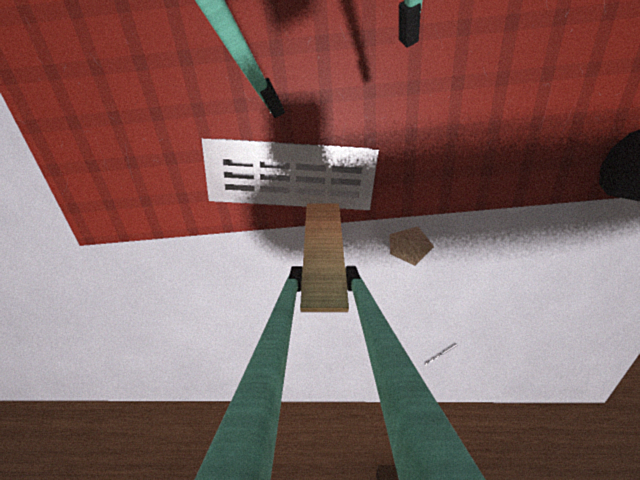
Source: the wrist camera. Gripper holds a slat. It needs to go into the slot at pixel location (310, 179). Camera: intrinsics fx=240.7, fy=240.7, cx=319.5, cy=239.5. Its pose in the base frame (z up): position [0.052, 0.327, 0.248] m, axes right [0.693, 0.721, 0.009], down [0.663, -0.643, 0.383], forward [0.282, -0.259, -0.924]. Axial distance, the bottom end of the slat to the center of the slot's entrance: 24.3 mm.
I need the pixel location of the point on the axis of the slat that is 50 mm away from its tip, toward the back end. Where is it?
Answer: (323, 252)
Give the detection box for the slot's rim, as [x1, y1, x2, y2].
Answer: [295, 175, 325, 183]
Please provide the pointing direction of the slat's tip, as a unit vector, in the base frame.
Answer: [-0.26, 0.26, -0.93]
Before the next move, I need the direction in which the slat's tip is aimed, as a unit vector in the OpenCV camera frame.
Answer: [0.00, -0.69, 0.72]
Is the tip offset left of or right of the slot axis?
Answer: right
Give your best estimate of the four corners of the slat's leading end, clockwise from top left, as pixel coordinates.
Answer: (306, 203), (338, 203), (338, 208), (307, 208)
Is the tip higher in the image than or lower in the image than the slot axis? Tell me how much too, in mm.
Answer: lower, 17 mm
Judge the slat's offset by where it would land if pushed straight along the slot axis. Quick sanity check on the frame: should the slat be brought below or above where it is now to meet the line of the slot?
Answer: Above
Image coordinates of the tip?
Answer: (322, 206)
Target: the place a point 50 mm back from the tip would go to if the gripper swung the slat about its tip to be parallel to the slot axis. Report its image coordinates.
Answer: (324, 227)
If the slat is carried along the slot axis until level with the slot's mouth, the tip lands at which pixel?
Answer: (322, 199)
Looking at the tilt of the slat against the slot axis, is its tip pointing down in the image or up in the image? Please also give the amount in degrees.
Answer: up, 21 degrees
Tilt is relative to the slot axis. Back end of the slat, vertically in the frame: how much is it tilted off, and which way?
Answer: 21°, down
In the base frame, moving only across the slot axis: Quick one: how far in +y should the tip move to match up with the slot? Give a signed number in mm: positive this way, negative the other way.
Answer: 4
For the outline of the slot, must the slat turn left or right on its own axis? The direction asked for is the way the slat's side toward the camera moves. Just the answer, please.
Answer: right
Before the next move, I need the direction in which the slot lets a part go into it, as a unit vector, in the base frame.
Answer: [0.00, 0.00, -1.00]
